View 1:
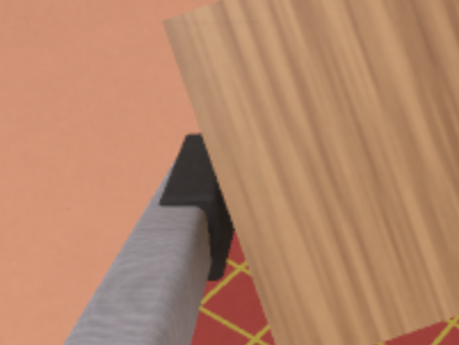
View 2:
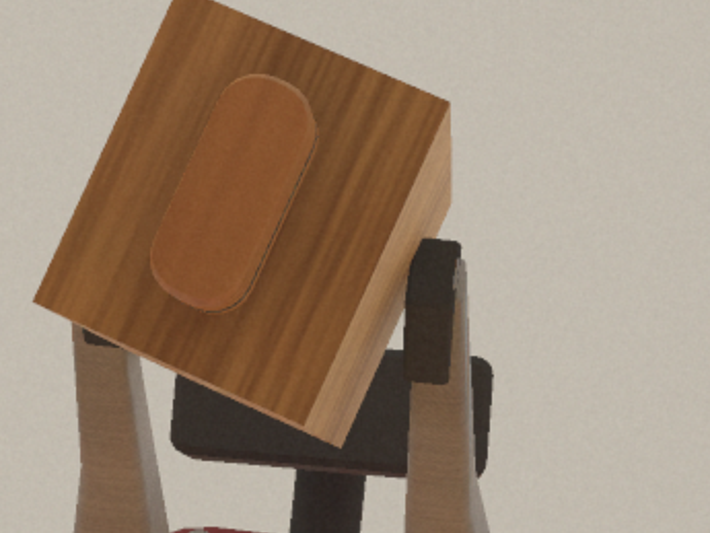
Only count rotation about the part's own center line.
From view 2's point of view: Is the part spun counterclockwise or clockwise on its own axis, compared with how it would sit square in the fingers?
clockwise

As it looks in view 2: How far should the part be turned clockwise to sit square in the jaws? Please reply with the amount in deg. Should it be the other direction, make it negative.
-18

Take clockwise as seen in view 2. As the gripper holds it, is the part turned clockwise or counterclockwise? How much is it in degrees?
clockwise, 18 deg
